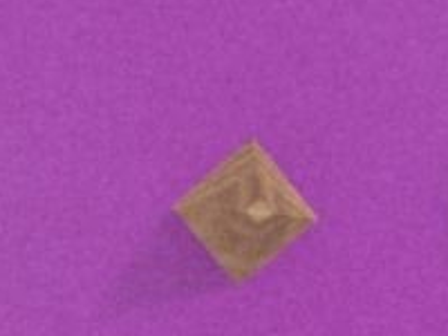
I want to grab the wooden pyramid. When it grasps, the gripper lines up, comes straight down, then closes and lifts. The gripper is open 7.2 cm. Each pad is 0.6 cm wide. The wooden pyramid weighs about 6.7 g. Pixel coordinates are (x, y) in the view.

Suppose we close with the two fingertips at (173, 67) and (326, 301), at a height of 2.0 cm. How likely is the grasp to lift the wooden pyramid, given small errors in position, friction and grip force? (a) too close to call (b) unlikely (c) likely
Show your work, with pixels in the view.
Way in: clear.
The fingers overlap it by 1.2 cm from their tips.
Width at the pads: 1.4 cm
Once gripped, the pads press on it about 25° from head-on.
Weight: about 6.7 g
Center of mass: (249, 212), 0.3 cm horizontally from the middle of where it's gripped
The pads can hold that.
Answer: c
